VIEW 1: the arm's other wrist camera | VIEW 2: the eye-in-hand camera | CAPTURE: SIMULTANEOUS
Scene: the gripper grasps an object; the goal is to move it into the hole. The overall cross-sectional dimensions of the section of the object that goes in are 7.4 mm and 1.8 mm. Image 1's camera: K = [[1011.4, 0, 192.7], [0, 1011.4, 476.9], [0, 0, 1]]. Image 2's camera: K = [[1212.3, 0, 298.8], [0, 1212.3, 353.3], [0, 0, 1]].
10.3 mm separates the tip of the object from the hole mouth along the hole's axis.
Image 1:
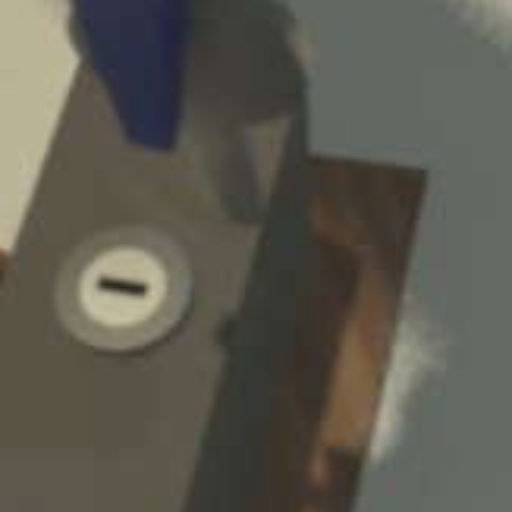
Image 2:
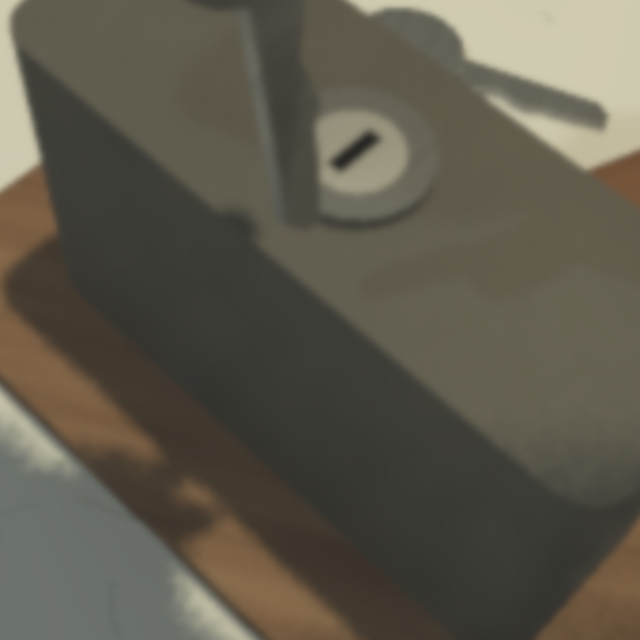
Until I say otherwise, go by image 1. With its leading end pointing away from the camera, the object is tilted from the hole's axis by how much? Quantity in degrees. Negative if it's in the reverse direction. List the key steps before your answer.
If it were straight, the object would be seen about 34° from end-on
It's seen about 23° from end-on
Its top leans 34 - 23 = 11° nearer to the camera, so its leading end points further from the camera
So: 11
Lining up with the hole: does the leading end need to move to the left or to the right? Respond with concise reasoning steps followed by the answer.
Leading end at (242, 219), hole at (122, 286)
Gap along the axis ≈ 10.3 mm
Pushed straight in, it lands at (248, 257)
Its miss has a component of 129.4 px to the right
Scale that way ≈ 6.55 px/mm
Offset = 129.4 / 6.55 = 19.8 mm
So: left
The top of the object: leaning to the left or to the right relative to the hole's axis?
left
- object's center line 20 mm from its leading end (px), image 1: (223, 157)
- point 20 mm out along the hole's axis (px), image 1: (92, 213)
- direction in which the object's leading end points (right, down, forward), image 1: [0.17, 0.14, 0.98]
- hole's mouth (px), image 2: (355, 151)
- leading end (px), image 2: (308, 221)
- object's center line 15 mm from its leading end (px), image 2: (292, 121)
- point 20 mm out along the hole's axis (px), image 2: (368, 37)
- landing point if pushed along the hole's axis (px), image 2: (304, 272)
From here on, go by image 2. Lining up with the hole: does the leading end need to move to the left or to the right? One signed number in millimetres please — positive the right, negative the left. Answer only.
4.7
